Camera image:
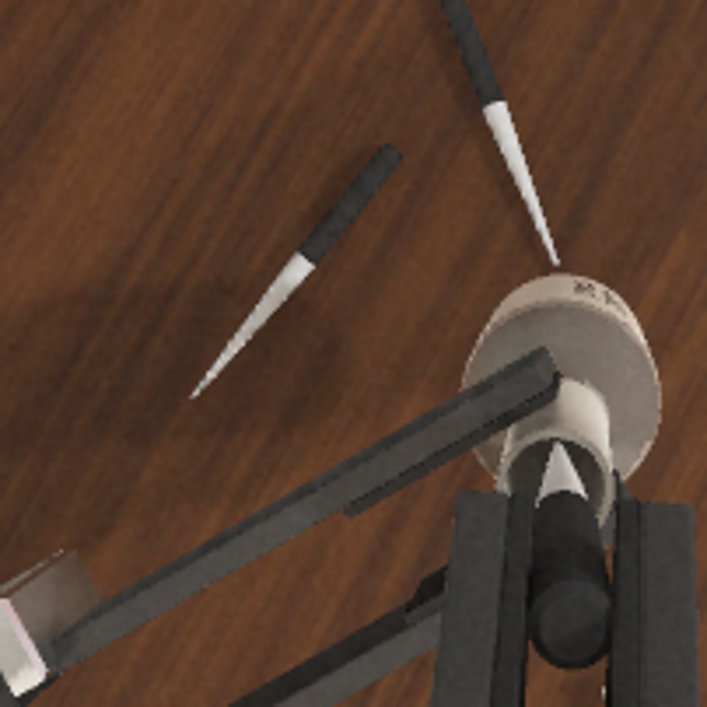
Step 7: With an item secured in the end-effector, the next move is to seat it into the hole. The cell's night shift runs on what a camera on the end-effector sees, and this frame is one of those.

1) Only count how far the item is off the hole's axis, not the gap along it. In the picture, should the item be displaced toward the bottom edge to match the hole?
Yes
